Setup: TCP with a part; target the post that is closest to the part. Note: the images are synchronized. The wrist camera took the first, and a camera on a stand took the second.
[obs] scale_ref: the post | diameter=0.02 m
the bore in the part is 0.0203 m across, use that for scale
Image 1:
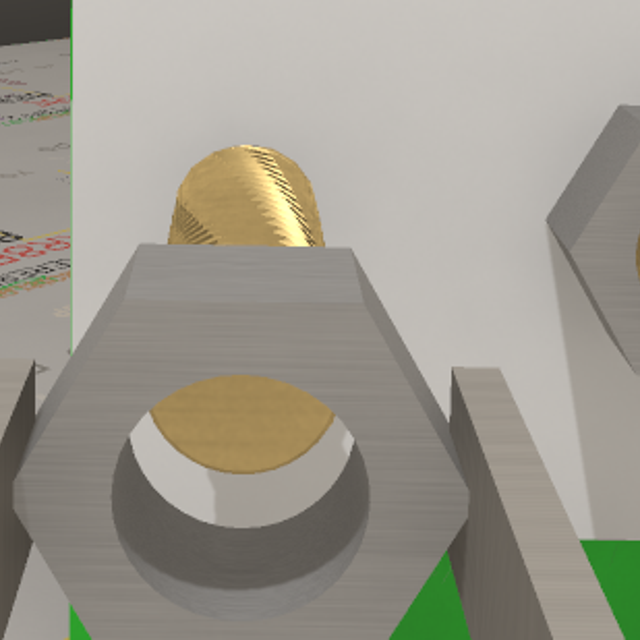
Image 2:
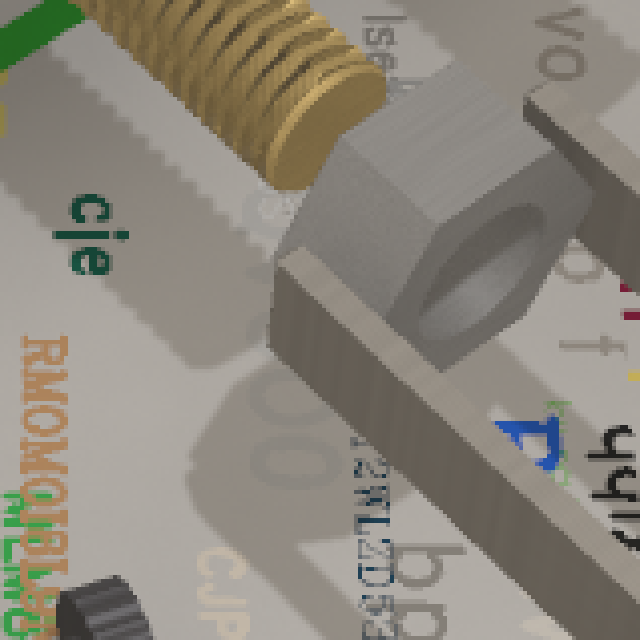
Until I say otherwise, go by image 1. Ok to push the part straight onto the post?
Yes. It's lined up and straight, so push it straight on.
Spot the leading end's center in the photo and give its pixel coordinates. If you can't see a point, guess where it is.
(242, 419)
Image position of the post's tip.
(242, 380)
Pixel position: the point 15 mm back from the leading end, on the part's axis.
(240, 489)
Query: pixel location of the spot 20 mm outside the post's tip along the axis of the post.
(241, 464)
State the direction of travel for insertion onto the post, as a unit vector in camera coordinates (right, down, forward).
[0.01, -0.13, 0.99]
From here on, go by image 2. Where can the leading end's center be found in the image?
(385, 182)
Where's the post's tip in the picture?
(330, 132)
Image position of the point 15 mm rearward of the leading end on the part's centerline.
(471, 261)
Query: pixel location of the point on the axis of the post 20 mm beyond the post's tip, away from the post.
(443, 236)
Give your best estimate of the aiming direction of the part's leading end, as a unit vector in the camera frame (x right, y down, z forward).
[-0.64, -0.62, 0.45]
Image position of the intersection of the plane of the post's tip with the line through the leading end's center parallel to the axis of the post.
(330, 132)
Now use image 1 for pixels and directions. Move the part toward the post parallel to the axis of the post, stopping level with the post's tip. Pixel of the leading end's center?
(242, 382)
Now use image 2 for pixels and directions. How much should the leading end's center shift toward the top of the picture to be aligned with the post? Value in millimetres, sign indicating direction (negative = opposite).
0.1
